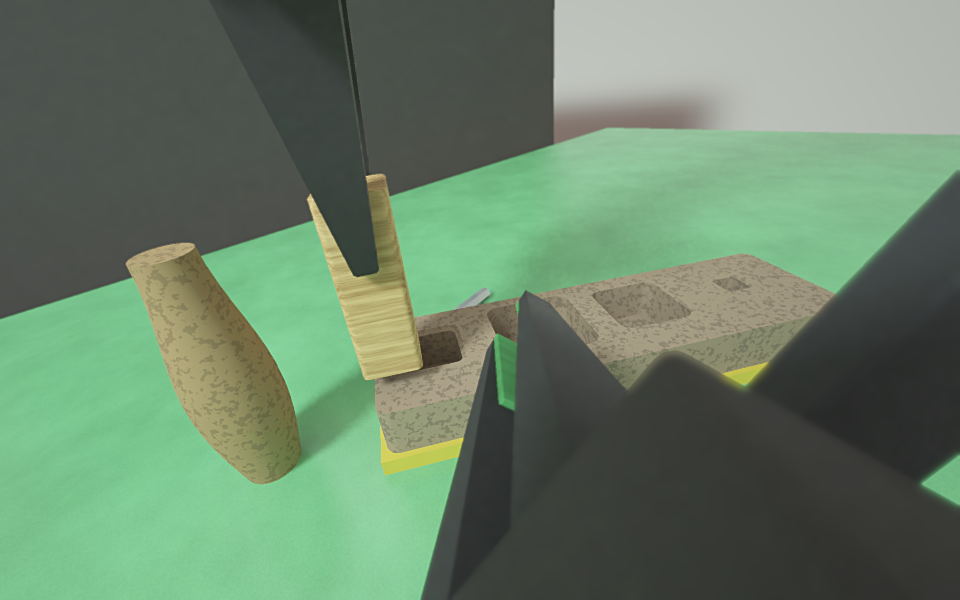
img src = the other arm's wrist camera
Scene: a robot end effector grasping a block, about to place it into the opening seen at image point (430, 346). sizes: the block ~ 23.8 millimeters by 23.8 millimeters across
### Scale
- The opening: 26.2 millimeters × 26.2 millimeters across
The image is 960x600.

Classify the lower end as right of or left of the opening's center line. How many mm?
Left, 17 mm
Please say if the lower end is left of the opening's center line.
Yes
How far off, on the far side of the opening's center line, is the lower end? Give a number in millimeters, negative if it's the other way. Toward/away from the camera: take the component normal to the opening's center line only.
-12
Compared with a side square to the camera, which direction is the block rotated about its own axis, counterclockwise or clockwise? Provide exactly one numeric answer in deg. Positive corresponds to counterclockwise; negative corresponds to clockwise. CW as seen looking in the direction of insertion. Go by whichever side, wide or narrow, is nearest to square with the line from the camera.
-6.5
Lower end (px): (393, 357)
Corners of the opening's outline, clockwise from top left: (401, 336), (453, 326), (463, 357), (404, 370)
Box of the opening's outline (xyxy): [401, 326, 463, 370]
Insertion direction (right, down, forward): [0.09, 0.86, 0.51]
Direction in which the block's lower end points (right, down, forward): [0.09, 0.86, 0.51]
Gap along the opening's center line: 8 mm
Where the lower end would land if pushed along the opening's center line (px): (396, 371)
